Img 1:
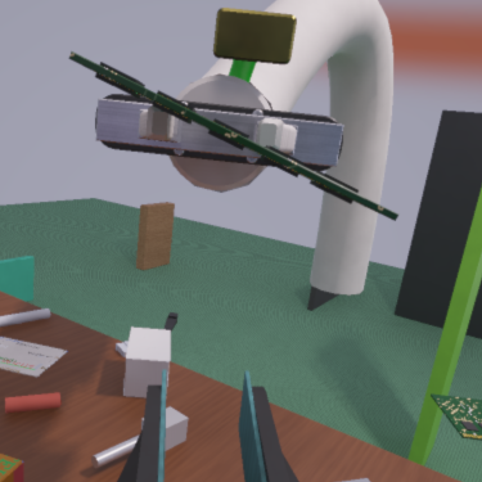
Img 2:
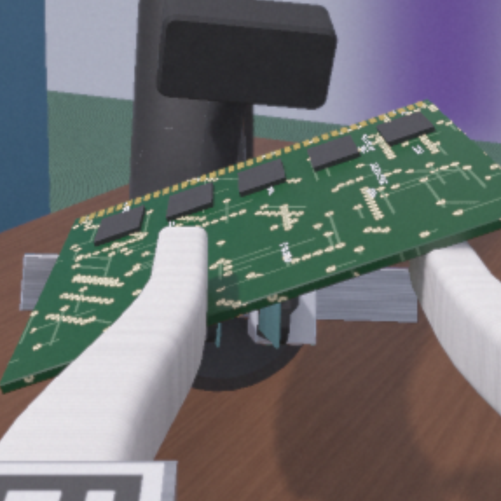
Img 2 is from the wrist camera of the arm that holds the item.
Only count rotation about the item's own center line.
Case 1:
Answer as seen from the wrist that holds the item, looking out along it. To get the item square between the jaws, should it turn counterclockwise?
no
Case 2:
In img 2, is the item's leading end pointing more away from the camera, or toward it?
away
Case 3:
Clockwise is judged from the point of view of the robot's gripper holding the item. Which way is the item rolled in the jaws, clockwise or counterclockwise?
counterclockwise
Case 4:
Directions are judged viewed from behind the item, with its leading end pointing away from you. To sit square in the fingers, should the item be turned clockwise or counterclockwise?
clockwise
